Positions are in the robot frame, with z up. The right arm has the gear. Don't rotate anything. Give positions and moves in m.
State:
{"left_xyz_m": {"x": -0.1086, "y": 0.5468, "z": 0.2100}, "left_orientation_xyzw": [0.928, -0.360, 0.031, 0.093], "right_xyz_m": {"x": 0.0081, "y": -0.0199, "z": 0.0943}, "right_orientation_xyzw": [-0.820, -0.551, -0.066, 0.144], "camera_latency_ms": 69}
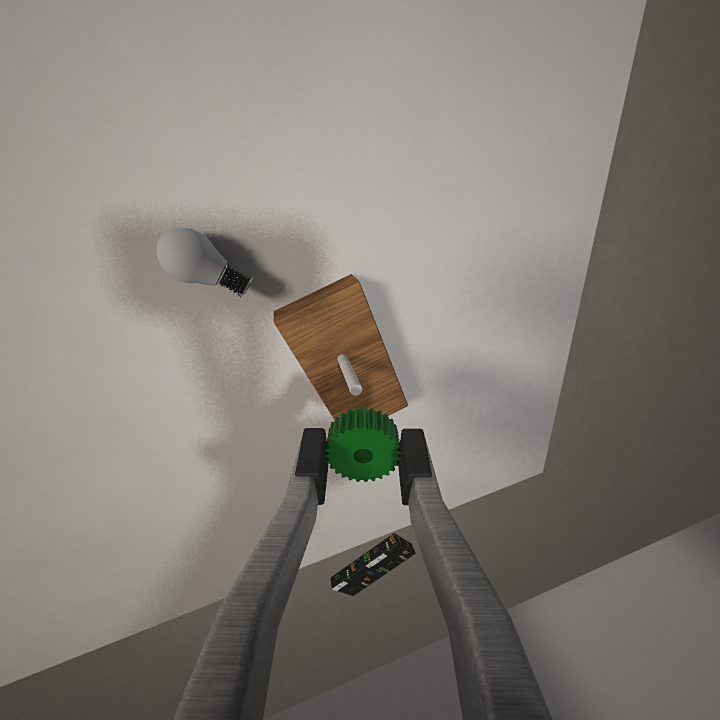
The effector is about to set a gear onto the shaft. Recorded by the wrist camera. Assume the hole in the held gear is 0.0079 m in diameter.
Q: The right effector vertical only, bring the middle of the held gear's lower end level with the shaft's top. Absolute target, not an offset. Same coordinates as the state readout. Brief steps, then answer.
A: Now at {"x": 0.0081, "y": -0.0199, "z": 0.0943}
Move by {"x": 0.0000, "y": 0.0000, "z": -0.0311}
x: 0.0081 + 0.0000 = 0.0081
y: -0.0199 + 0.0000 = -0.0199
z: 0.0943 - 0.0311 = 0.0632
Final answer: {"x": 0.0081, "y": -0.0199, "z": 0.0632}
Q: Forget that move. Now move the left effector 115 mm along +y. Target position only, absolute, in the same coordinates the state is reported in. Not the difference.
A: {"x": -0.1086, "y": 0.6618, "z": 0.2100}
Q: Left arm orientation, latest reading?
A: [0.928, -0.360, 0.031, 0.093]
